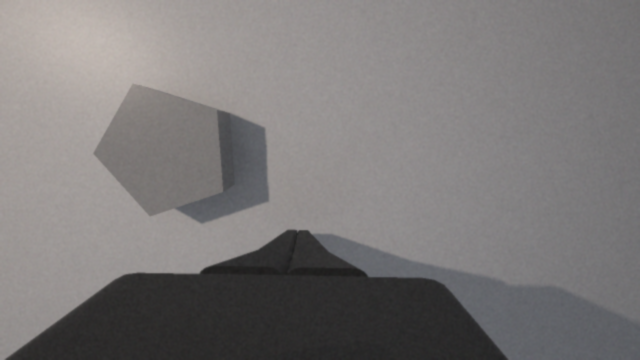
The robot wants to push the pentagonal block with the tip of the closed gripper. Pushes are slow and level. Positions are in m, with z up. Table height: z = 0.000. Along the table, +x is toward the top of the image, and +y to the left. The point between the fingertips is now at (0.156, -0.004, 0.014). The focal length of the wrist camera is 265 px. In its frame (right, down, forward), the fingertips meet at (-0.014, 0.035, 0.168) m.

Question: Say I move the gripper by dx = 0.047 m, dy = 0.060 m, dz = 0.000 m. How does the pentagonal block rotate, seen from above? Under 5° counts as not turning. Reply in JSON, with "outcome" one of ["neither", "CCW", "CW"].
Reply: {"outcome": "neither"}

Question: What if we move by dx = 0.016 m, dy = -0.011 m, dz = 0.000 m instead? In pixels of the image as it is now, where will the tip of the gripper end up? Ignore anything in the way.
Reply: (315, 210)

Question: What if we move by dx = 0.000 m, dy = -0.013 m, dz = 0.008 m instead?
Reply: (317, 240)
